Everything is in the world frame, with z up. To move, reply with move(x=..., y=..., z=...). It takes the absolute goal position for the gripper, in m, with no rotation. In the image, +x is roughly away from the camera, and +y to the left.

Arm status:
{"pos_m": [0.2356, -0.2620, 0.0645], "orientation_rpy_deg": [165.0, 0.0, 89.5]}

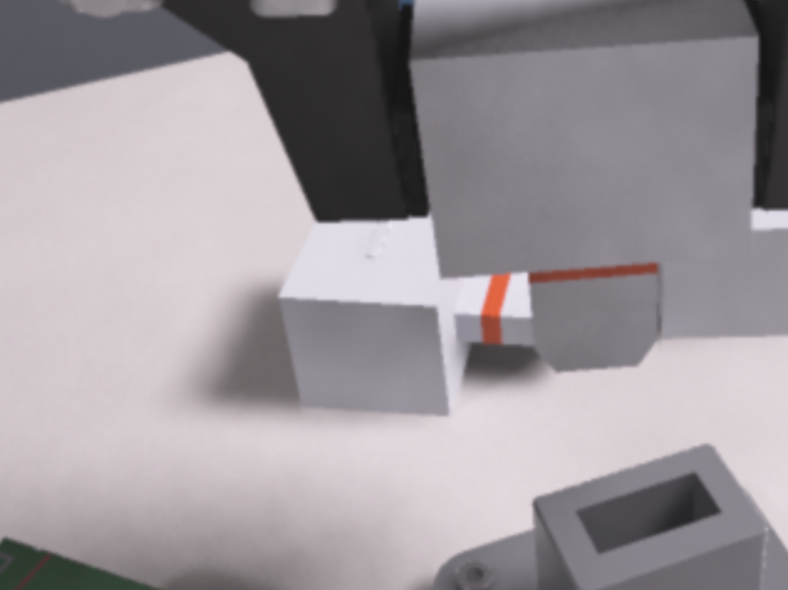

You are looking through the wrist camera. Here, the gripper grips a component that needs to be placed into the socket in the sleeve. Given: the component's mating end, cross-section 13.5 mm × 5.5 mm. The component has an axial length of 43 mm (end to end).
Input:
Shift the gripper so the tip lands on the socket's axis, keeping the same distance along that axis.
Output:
move(x=0.2227, y=-0.2672, z=0.0645)

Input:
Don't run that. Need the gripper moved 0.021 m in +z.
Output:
move(x=0.2356, y=-0.2620, z=0.0855)
